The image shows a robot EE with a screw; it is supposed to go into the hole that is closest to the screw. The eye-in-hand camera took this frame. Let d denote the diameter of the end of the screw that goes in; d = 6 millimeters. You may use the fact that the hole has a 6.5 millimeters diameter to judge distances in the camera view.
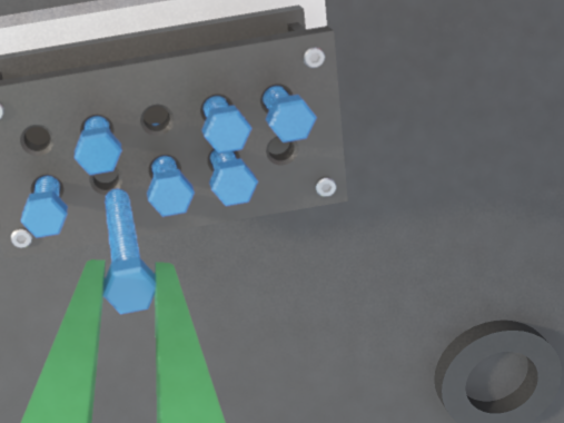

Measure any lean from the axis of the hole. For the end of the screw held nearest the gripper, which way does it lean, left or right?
right
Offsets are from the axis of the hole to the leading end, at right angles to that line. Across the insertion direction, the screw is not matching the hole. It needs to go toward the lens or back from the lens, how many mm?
Toward the lens, 3.1 mm.
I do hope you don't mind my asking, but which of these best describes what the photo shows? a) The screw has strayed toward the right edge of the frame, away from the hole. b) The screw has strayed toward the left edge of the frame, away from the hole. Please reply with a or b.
a
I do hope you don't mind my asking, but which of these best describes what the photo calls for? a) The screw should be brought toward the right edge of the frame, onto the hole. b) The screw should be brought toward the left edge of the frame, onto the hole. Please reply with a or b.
b
